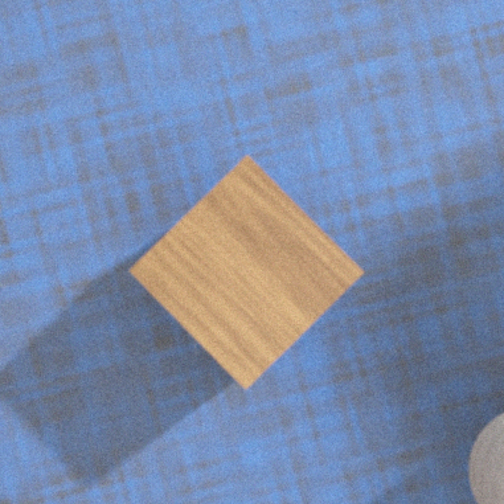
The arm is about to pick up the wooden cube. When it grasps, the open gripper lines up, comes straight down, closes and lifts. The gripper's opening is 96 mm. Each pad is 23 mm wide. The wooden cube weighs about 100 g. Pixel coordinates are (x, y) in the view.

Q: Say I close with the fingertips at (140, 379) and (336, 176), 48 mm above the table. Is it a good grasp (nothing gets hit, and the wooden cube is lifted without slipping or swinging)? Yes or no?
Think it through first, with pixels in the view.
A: Way in: clear.
The fingers overlap it by 7 mm from their tips.
Width at the pads: 54 mm
Once gripped, the pads press on it head-on.
Weight: about 100 g
Center of mass: (245, 274), 1 mm horizontally from the middle of where it's gripped
The pads can hold that.
Answer: Yes
